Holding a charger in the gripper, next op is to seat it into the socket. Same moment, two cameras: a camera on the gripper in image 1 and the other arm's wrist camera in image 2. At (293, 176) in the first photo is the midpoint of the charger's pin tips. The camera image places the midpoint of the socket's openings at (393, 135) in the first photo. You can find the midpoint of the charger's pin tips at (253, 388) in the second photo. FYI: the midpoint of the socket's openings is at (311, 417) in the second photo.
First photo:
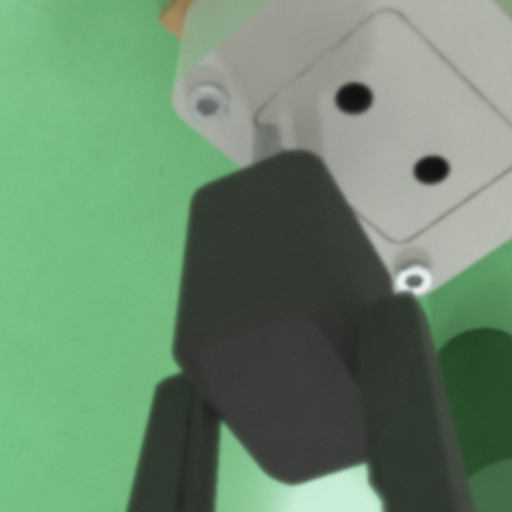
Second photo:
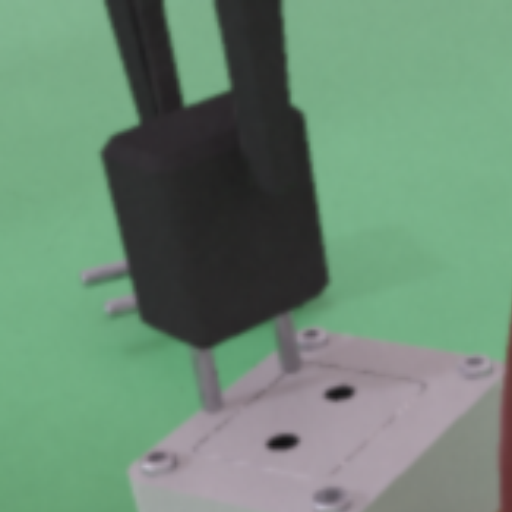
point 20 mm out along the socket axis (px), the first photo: (404, 211)
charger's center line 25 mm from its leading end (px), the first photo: (294, 276)
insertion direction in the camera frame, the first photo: [0.00, -0.60, 0.80]
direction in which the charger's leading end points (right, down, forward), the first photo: [0.00, -0.60, 0.80]
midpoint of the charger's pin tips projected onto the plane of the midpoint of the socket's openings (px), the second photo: (253, 389)
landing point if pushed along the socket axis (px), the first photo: (293, 175)

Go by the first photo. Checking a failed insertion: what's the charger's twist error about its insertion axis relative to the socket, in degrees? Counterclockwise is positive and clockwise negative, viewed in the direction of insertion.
-17°

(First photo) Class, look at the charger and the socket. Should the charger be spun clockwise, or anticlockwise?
anticlockwise

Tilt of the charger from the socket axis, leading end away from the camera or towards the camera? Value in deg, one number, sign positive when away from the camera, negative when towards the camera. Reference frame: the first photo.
0

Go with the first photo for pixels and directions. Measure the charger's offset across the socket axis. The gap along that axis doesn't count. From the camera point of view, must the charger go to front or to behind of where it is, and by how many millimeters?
To front, 6.5 mm

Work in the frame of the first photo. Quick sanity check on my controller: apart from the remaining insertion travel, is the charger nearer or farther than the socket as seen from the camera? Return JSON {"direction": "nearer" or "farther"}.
{"direction": "farther"}

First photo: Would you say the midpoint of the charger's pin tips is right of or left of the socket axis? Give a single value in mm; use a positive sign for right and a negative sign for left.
-16.6

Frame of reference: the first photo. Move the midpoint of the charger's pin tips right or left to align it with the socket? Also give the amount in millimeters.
16.6 mm right

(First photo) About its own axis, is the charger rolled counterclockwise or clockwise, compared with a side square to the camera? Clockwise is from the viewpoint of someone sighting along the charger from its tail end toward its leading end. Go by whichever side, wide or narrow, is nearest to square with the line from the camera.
counterclockwise
